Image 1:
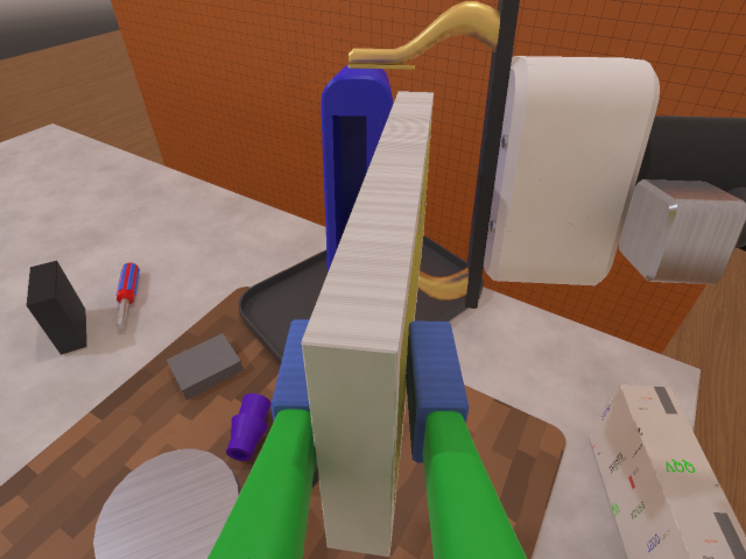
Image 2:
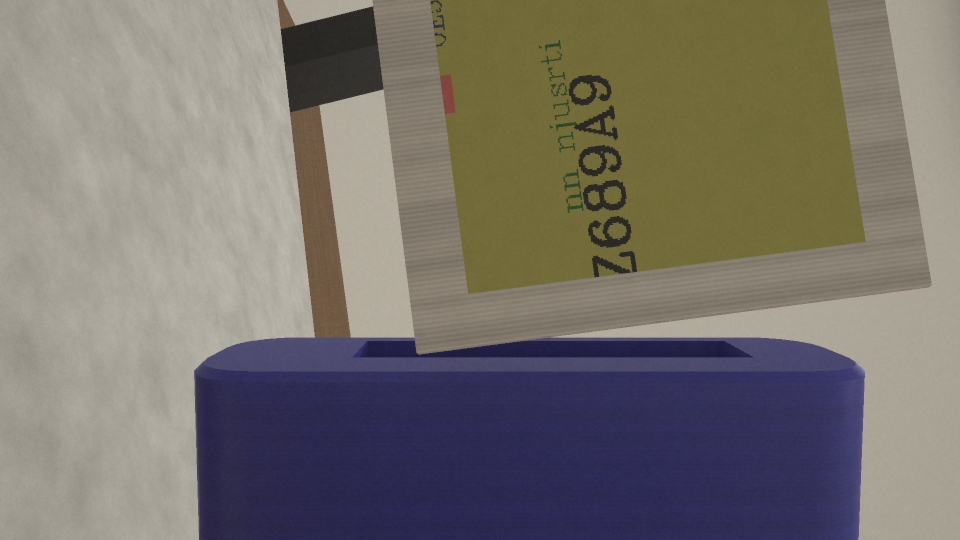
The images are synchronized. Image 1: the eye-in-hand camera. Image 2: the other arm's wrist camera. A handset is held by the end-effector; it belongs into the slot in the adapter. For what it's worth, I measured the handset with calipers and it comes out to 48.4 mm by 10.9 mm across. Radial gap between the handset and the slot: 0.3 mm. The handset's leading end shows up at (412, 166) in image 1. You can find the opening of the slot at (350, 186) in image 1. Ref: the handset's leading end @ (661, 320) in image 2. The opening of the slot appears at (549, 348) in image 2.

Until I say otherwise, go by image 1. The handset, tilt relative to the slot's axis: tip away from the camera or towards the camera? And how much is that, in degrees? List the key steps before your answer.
If it were straight, the handset would be seen about 15° from end-on
It's seen about 22° from end-on
Its back end leans 22 - 15 = 7° away from the camera, so its tip points towards the camera
=> towards, 7°
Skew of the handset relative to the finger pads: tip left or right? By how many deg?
right, 8°
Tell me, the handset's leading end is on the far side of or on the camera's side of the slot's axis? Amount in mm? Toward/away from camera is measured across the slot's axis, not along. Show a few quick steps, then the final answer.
Image 1: tip at (412, 166), slot at (350, 186)
Image 2: tip at (661, 320), slot at (549, 348)
Let g be the gap along the axis, d the offset away from image 1's camera, and s the offset to the right in image 1
s ≈ 22.0 mm
In image 1 it looks -10.7 mm out along the axis: 0.29 g + 0.93 d - 0.21 s = -10.7
In image 2 it looks 3.0 mm out along the axis: 0.98 g - 0.02 d - 0.18 s = 3.0
Solving: g = 6.9 mm, d = -8.7 mm
=> camera's side, 8.7 mm
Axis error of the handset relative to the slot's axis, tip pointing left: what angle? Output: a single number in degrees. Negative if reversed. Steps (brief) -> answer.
Tip at (412, 166)
50 mm back along its center line: (398, 240)
If it were straight, that would be at (425, 217)
The difference has a component of 26.7 px left
At about 4.0 px/mm, that's 26.7 / 4.0 = 6.7 mm
Its back end leans asin(6.7 / 50) = 8° that way, so its tip points right
=> -8
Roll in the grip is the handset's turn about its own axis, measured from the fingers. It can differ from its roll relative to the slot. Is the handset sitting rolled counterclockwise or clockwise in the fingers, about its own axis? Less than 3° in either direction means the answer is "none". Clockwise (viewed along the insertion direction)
none
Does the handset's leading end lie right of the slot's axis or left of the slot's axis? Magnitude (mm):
right, 22.0 mm
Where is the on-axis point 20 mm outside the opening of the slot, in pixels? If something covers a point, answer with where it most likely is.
(347, 204)
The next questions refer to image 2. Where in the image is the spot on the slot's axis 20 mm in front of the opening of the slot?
(550, 194)
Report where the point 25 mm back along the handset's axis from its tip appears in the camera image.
(626, 77)
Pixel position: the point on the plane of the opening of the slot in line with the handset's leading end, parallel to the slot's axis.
(660, 388)
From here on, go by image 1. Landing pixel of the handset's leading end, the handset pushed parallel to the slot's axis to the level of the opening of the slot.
(411, 161)
